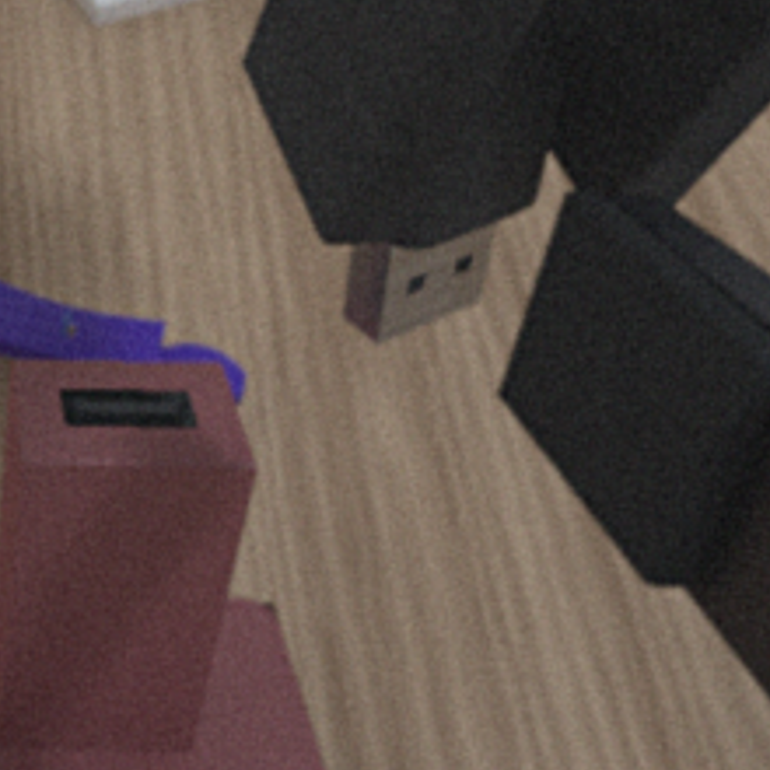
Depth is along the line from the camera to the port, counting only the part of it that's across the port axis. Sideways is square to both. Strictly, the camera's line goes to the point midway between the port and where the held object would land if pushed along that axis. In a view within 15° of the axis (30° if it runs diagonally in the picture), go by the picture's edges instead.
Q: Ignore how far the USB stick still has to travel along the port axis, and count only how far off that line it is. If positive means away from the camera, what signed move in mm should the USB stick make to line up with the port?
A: -11.0 mm
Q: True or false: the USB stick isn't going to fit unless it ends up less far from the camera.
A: True
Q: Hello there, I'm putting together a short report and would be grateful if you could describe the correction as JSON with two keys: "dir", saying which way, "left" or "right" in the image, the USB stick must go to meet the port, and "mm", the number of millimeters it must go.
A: {"dir": "left", "mm": 22.1}
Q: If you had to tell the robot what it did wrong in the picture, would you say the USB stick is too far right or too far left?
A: I'd say it's too far right.
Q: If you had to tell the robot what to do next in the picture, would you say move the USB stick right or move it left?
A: I'd say move it left.
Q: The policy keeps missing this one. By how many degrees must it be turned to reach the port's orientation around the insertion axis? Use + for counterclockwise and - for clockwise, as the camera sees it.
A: -25°
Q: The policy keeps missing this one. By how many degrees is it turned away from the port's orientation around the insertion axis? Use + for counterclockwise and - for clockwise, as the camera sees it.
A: 25°
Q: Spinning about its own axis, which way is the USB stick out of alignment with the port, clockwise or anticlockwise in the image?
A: It's out anticlockwise.
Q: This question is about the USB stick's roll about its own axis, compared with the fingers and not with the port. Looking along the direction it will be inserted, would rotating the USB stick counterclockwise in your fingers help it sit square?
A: No
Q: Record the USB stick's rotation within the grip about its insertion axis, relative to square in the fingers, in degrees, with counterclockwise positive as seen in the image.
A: +17°
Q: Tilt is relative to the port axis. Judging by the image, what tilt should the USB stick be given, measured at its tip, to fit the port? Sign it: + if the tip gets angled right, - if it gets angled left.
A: -5°
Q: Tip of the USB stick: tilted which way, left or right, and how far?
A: 5° to the right
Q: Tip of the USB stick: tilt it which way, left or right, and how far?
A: 5° to the left
